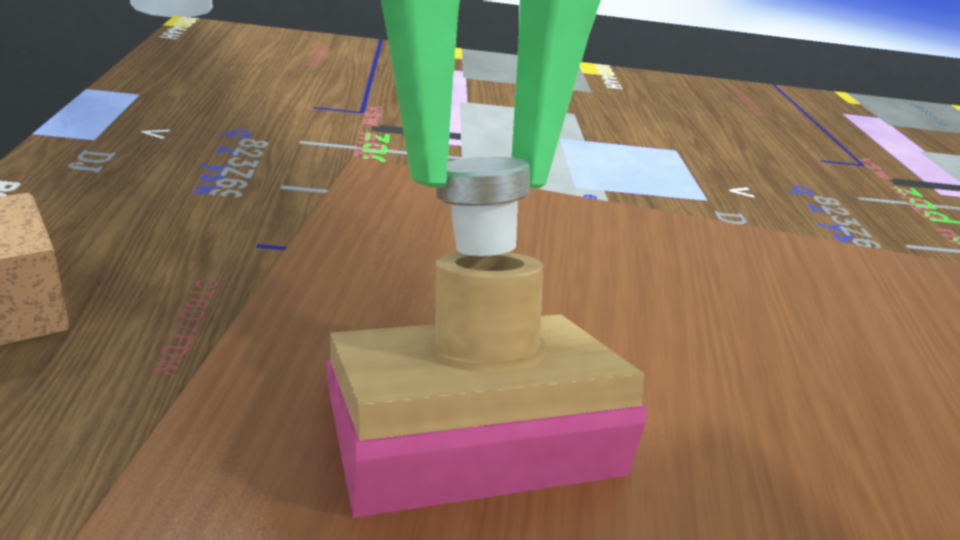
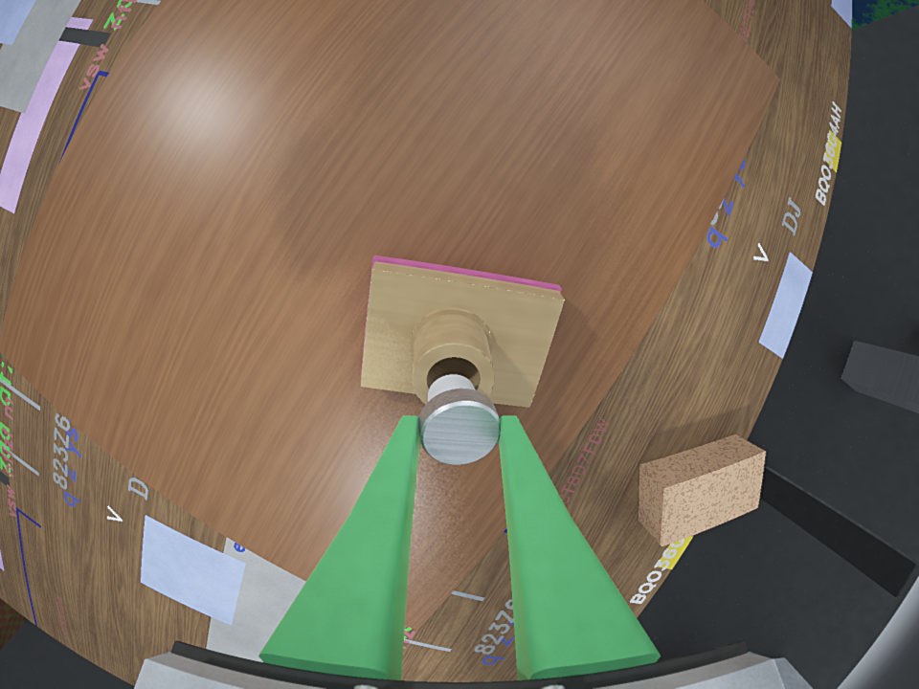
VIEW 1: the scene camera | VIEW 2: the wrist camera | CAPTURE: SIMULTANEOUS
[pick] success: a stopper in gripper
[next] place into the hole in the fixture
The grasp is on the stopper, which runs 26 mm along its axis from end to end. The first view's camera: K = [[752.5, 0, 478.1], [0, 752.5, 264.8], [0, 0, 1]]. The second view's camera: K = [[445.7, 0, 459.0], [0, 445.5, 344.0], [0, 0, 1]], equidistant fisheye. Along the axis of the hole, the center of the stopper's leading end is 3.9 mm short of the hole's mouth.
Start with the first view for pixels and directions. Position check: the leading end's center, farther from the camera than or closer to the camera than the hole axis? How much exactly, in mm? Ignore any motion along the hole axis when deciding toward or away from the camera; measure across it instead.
Farther, 4.1 mm

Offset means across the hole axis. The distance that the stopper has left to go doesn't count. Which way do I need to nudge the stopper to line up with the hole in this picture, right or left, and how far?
Right, 1.2 mm

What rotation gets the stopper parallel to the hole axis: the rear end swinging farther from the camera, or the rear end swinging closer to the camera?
Farther

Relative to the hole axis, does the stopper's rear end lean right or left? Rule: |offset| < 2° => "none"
Left

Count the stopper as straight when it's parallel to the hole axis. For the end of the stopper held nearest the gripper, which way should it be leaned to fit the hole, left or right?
right
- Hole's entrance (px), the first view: [489, 262]
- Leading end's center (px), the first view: [486, 247]
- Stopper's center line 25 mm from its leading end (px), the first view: [482, 166]
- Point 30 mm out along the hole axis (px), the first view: [492, 164]
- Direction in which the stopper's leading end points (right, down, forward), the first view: [0.05, 0.95, 0.30]
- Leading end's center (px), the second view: [451, 394]
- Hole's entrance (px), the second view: [453, 380]
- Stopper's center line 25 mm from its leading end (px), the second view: [461, 435]
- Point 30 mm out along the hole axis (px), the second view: [457, 429]
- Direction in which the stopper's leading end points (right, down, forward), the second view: [-0.15, -0.46, 0.87]
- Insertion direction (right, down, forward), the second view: [-0.05, -0.49, 0.87]
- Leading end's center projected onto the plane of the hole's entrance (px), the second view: [451, 388]
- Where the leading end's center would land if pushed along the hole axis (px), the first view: [485, 259]

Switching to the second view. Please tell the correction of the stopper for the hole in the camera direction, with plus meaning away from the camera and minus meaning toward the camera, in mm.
-4.1 mm

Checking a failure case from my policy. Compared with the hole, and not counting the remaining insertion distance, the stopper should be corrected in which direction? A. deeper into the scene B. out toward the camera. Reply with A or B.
B
